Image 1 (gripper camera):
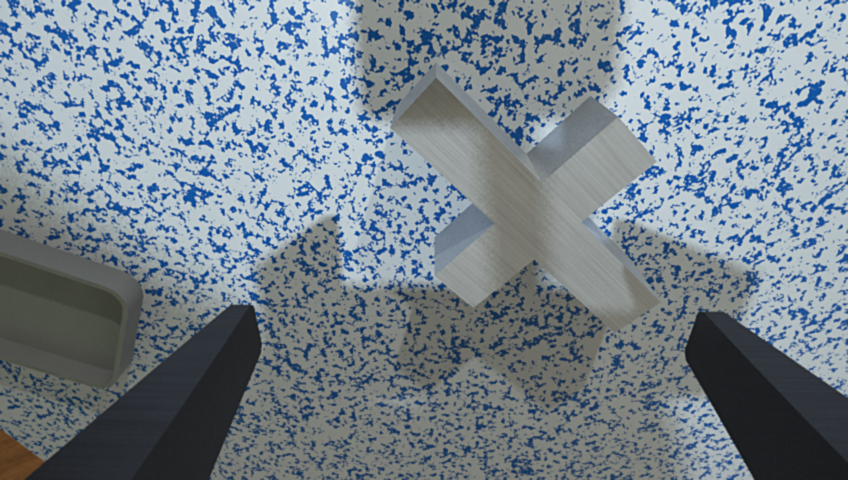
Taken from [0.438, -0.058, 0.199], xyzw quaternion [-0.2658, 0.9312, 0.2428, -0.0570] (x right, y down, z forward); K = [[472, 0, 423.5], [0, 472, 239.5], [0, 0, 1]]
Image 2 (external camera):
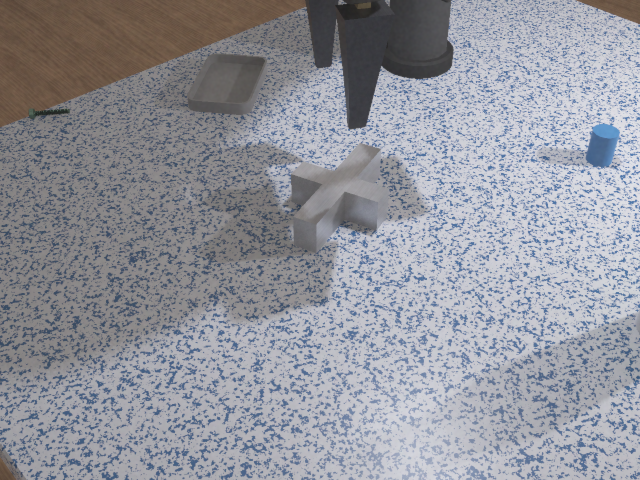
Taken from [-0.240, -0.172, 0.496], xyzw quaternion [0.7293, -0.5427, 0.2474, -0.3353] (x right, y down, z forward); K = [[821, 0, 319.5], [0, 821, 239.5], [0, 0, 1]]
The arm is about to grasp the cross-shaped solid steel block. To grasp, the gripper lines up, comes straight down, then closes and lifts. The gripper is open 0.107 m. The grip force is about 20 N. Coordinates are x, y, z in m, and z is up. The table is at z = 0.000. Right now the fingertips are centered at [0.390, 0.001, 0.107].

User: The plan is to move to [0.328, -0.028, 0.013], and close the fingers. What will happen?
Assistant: A finger hits the cross-shaped solid steel block on the way in.
